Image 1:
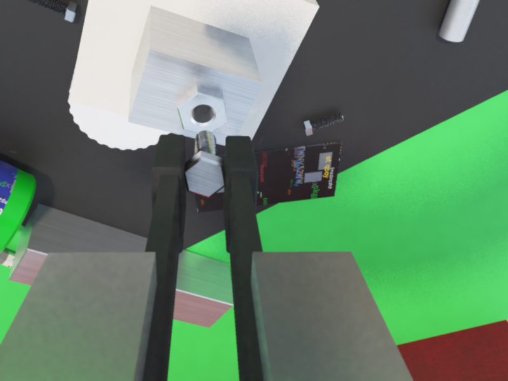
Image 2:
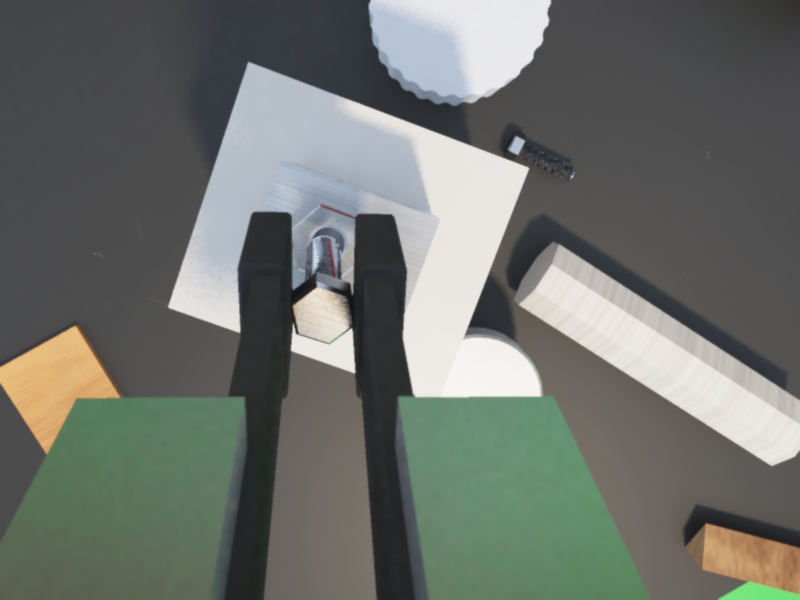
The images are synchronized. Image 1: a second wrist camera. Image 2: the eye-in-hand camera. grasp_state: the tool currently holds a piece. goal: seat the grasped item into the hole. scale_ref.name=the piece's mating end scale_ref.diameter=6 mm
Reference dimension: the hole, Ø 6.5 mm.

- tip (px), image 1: x=205, y=139
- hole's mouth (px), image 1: x=202, y=115
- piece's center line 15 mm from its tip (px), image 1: x=205, y=161
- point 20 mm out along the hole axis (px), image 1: x=208, y=158
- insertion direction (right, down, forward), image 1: [-0.14, -0.69, 0.71]
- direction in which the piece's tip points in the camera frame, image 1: [-0.08, -0.44, 0.89]
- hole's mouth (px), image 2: x=327, y=244
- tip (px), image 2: x=323, y=250
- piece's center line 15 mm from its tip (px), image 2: x=323, y=285
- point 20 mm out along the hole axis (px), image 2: x=318, y=254
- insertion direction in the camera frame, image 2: [-0.02, -0.15, 0.99]
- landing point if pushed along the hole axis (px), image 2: x=328, y=244
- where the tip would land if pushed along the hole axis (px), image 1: x=202, y=115
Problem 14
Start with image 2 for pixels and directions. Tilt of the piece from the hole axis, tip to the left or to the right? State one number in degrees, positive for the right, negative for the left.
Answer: -4
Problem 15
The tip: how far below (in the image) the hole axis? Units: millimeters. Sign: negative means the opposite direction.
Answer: 0
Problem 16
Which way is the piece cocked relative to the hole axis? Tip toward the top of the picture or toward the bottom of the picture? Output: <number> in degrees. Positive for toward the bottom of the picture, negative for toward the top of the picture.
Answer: -17
